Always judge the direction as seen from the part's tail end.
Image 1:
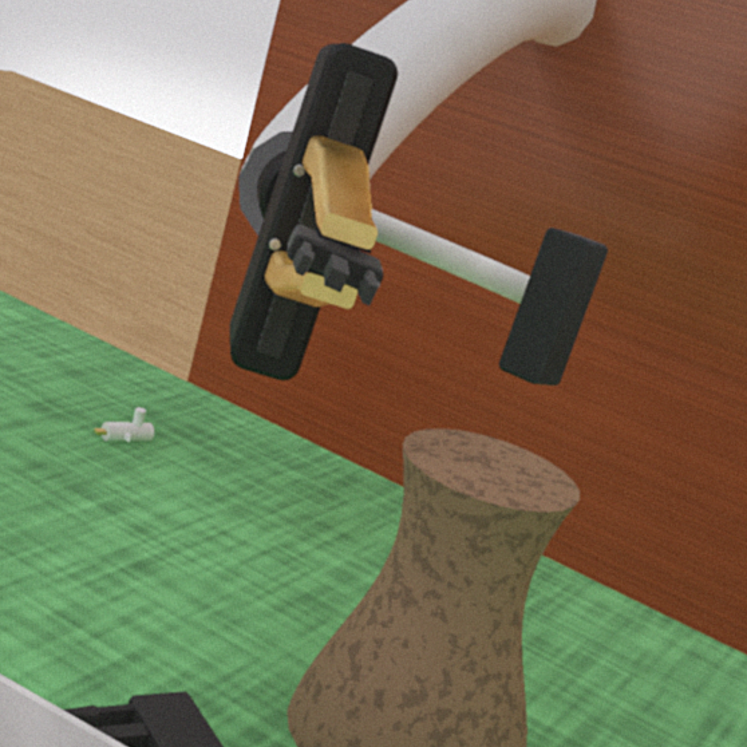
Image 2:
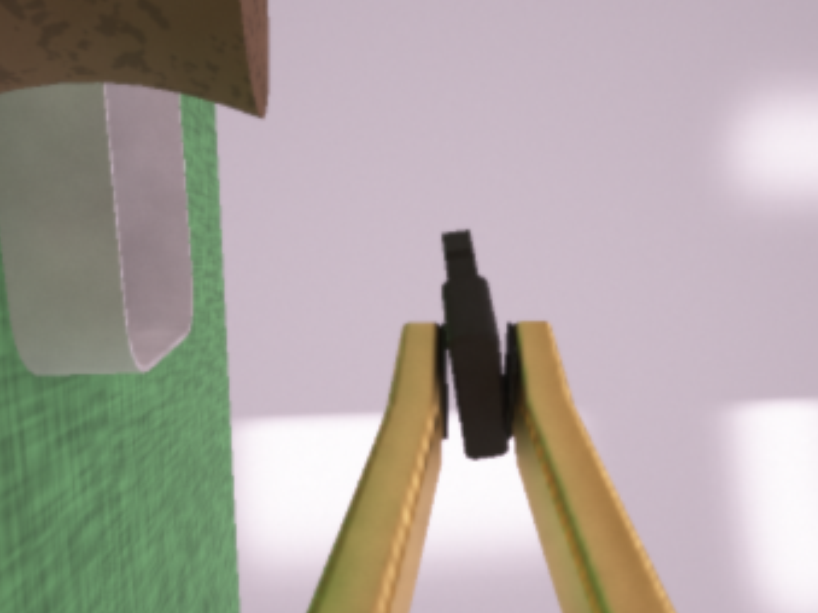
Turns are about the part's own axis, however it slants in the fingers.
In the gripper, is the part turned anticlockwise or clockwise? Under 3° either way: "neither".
anticlockwise
